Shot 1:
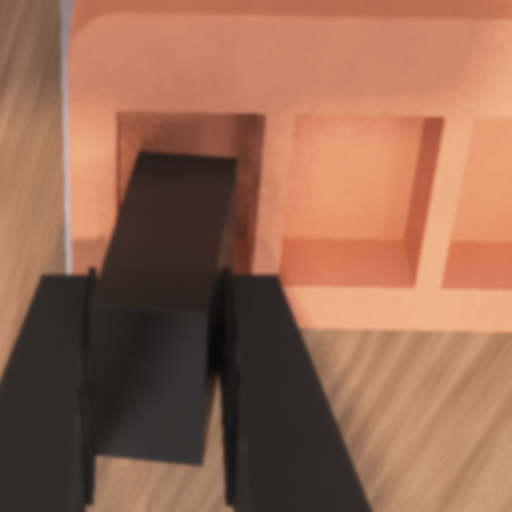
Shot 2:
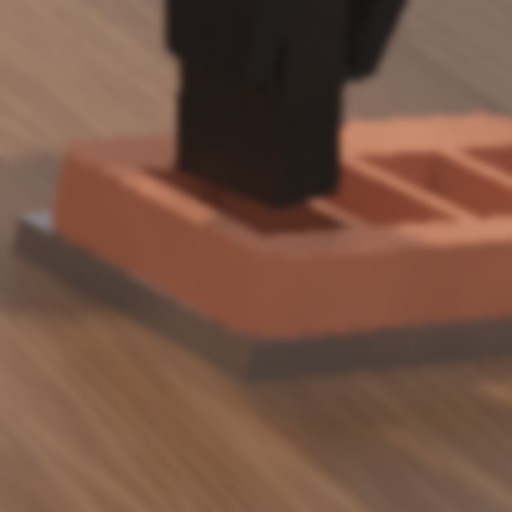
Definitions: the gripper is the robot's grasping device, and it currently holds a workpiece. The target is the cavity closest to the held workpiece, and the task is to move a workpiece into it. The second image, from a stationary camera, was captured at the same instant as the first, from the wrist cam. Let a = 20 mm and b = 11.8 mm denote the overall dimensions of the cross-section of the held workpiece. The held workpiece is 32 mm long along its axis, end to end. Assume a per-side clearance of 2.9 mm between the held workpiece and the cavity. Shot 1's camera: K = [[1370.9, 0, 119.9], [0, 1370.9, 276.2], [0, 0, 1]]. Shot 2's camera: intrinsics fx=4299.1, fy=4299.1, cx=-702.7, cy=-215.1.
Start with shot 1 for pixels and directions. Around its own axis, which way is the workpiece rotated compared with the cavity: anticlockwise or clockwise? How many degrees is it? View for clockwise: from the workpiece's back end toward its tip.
1° anticlockwise

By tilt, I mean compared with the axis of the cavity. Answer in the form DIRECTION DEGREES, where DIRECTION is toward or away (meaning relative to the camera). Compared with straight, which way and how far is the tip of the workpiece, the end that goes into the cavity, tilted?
away 5

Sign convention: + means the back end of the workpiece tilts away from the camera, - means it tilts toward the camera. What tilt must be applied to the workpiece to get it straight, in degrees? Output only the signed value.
+5

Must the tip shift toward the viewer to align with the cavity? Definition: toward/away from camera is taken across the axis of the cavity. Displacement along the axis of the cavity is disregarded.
yes

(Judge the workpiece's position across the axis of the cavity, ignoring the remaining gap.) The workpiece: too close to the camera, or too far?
Too far

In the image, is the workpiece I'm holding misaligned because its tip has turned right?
Yes

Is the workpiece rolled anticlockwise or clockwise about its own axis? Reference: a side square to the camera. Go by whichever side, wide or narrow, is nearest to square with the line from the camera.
anticlockwise
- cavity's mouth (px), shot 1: (187, 202)
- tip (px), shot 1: (186, 226)
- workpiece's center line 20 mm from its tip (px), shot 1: (163, 321)
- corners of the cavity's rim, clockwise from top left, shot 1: (116, 111), (266, 113), (251, 285), (115, 282)
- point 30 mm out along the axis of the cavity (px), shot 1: (191, 367)
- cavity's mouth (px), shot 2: (245, 199)
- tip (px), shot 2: (255, 182)
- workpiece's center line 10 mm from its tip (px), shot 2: (258, 113)
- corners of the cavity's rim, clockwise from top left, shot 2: (136, 169), (227, 163), (356, 228), (263, 236)
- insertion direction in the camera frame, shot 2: [-0.15, 0.96, 0.24]
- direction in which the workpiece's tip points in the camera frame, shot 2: [0.02, 0.97, 0.25]
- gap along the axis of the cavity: 0.30 cm
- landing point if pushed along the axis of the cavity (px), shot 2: (251, 202)
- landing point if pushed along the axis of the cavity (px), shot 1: (186, 211)

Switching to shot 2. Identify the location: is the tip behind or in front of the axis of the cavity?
in front

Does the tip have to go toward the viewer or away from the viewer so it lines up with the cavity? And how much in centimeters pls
0.10 cm away

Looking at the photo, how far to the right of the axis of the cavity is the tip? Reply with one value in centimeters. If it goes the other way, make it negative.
0.10

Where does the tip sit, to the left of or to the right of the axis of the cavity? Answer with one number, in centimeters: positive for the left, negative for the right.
-0.10
